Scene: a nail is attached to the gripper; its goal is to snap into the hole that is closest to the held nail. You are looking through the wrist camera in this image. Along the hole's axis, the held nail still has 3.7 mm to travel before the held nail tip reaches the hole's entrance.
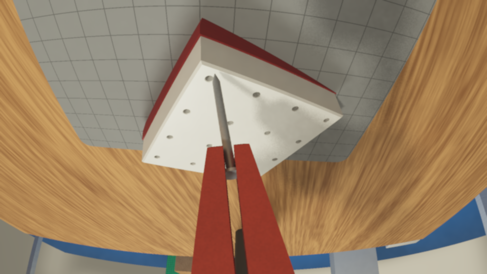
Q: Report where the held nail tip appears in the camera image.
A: (214, 74)
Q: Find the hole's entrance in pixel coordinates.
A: (209, 78)
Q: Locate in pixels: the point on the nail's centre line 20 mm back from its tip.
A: (221, 111)
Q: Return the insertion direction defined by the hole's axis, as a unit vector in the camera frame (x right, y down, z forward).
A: [-0.11, -0.84, 0.53]
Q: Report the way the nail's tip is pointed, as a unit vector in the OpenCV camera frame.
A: [-0.18, -0.83, 0.53]
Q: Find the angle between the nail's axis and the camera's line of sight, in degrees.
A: 44.1
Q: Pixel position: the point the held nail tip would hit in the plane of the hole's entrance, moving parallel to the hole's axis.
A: (214, 68)
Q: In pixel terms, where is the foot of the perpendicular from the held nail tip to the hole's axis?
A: (209, 84)
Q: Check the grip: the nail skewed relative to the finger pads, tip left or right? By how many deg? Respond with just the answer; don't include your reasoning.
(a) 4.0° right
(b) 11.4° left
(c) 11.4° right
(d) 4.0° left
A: d
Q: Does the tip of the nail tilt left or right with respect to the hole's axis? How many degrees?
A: 3.9° left
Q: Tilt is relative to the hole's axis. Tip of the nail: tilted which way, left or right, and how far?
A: 3.9° to the left
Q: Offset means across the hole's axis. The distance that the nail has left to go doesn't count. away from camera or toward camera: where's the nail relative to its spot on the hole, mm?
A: toward camera, 6.3 mm
